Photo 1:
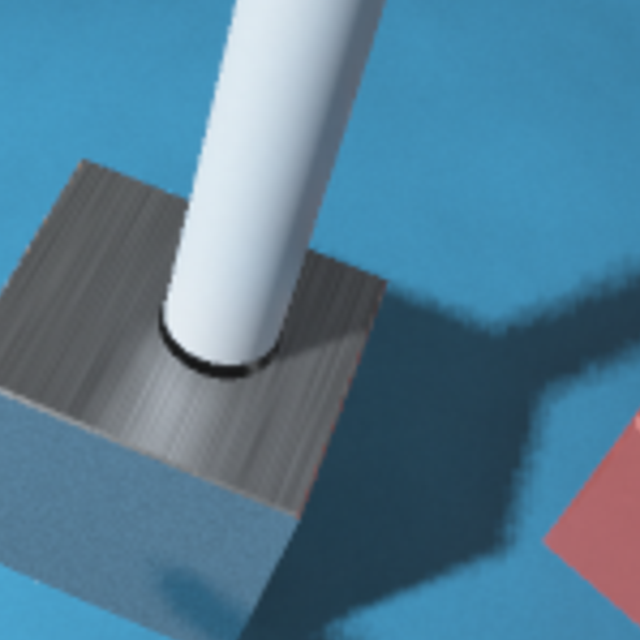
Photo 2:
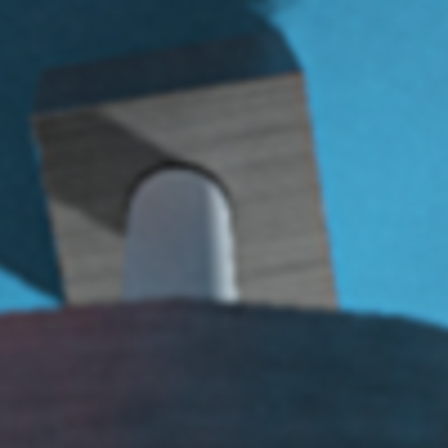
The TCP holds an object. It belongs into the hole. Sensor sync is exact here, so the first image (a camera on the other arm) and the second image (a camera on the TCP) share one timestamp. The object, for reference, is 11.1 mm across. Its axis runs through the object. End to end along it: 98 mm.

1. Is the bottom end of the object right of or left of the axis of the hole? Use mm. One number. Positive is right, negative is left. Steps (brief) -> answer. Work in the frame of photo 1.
Tip at x=222, y=318, hole at x=220, y=328
Gap along the axis ≈ 1.4 mm
Pushed straight in, it lands at x=219, y=327
Its miss has a component of 0.9 px left
Scale that way ≈ 10.49 px/mm
Offset = 0.9 / 10.49 = 0.1 mm
=> -0.1

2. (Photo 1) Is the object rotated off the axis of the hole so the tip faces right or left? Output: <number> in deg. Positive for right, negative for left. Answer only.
2

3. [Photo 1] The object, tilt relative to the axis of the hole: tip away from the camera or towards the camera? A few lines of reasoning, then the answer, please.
If it were straight, the object would be seen about 40° from end-on
It's seen about 42° from end-on
Its tail end leans 42 - 40 = 2° away from the camera, so its tip points towards the camera
=> Towards

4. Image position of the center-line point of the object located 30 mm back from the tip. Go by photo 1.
x=290, y=76

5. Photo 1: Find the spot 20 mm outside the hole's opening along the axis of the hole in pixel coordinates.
x=267, y=186

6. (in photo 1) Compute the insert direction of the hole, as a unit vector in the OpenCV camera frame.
[-0.12, 0.65, 0.75]

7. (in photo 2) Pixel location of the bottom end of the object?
x=178, y=217

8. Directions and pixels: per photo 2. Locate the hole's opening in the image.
x=178, y=213

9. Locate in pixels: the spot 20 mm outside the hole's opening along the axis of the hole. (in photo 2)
x=184, y=261

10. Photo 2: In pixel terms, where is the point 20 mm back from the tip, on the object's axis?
x=178, y=273

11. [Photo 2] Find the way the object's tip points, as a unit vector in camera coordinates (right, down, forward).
[0.00, -0.31, 0.95]

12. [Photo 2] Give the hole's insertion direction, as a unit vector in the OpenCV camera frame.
[-0.03, -0.28, 0.96]

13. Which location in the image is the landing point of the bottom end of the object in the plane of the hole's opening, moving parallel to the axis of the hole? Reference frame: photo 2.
x=177, y=214

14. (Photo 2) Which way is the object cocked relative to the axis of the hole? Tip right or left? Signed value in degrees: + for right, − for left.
2

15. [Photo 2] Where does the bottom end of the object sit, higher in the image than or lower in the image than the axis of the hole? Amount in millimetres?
Lower, 0.1 mm

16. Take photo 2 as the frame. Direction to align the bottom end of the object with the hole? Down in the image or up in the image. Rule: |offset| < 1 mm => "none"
none
